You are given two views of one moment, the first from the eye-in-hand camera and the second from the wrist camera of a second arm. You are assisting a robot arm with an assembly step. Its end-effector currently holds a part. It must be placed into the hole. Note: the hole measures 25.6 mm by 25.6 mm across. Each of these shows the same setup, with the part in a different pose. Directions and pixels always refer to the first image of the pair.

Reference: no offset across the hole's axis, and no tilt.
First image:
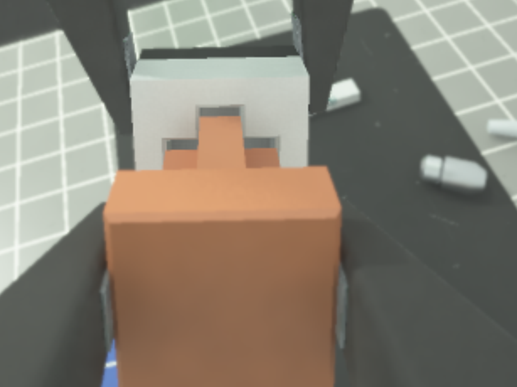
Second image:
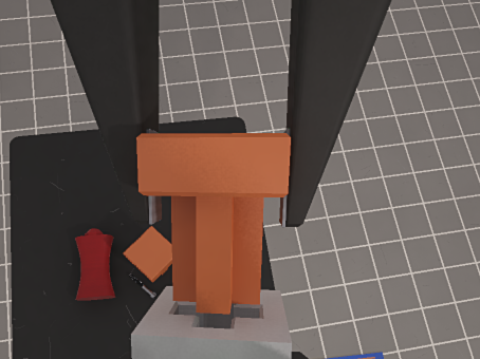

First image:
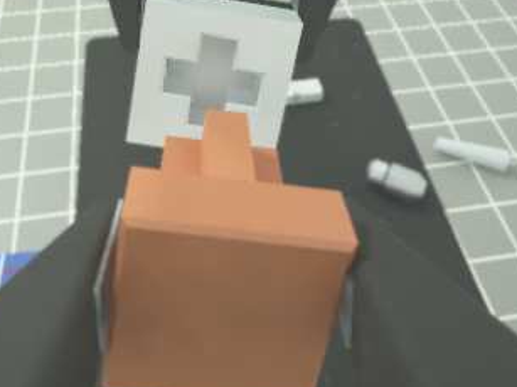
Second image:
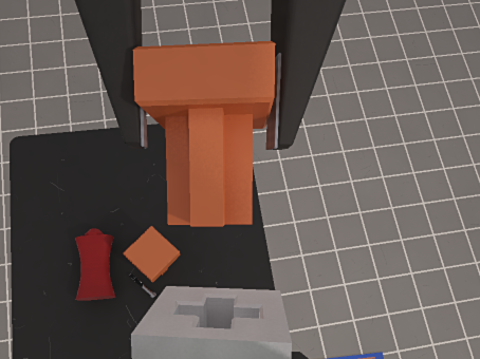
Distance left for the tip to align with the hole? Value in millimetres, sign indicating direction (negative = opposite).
1.5
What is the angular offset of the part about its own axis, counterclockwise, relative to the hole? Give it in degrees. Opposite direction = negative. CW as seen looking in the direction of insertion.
1
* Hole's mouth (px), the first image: (212, 84)

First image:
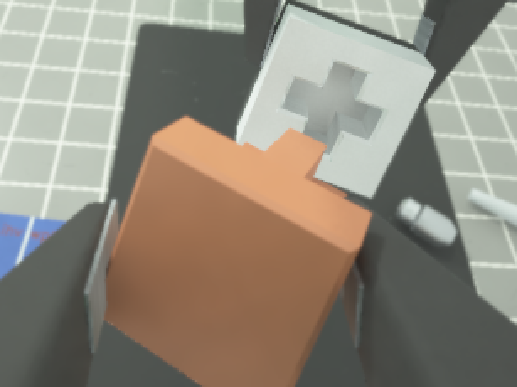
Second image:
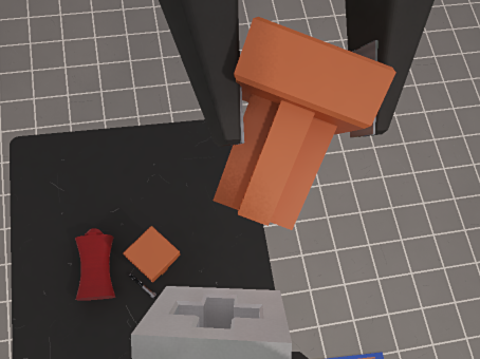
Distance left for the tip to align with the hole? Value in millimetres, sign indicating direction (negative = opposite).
-13.5
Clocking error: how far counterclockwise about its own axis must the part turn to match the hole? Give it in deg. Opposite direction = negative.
-1
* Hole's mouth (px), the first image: (332, 110)
